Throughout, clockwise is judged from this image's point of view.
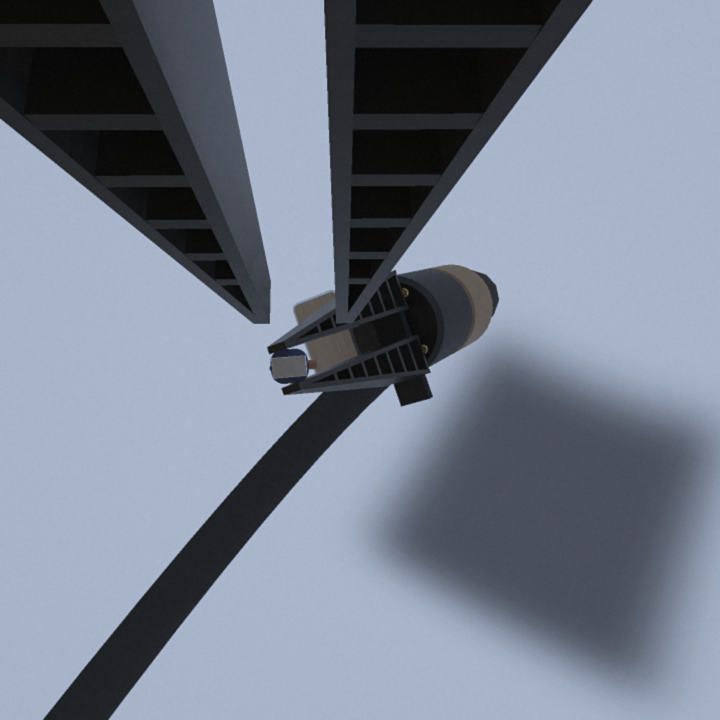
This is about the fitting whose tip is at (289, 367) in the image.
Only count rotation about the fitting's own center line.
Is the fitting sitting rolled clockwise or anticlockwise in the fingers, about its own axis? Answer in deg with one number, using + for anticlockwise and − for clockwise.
-15
